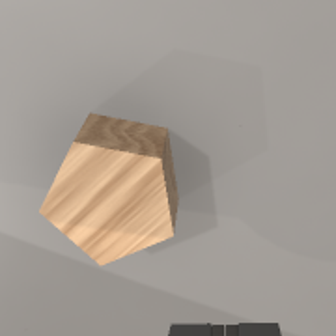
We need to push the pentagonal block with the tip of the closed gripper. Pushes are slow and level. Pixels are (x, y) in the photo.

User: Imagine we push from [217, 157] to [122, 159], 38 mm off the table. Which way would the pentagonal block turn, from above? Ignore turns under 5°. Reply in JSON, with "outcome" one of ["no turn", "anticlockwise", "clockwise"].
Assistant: {"outcome": "anticlockwise"}
